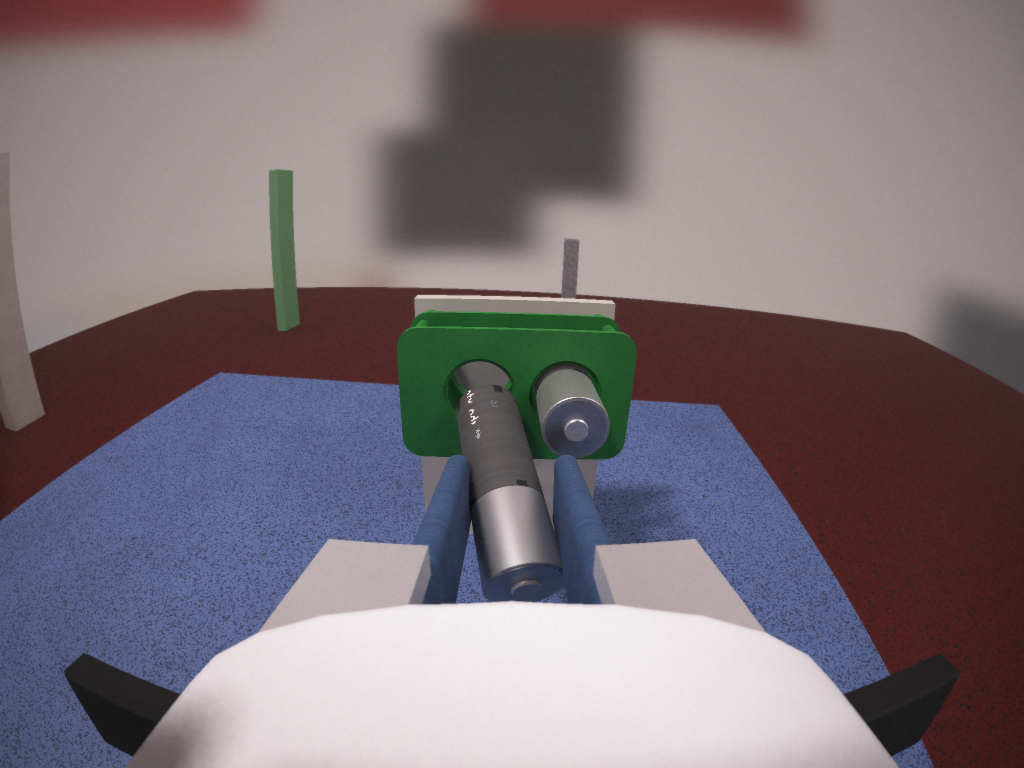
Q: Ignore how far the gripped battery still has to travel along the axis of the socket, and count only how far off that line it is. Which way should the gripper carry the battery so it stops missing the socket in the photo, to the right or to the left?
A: It should carry it to the left.
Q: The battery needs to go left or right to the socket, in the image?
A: Left
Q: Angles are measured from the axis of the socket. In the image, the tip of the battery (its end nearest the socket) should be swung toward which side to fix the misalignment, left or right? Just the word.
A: right
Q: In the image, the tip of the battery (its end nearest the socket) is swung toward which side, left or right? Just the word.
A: left
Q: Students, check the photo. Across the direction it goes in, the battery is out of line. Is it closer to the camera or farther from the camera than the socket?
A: Farther
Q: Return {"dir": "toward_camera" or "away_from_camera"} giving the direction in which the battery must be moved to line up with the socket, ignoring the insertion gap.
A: {"dir": "toward_camera"}
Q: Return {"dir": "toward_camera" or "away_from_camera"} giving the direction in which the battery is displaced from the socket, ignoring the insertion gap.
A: {"dir": "away_from_camera"}
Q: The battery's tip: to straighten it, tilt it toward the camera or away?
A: Away, by 13.7°.
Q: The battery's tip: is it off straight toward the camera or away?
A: Toward, by 13.7°.
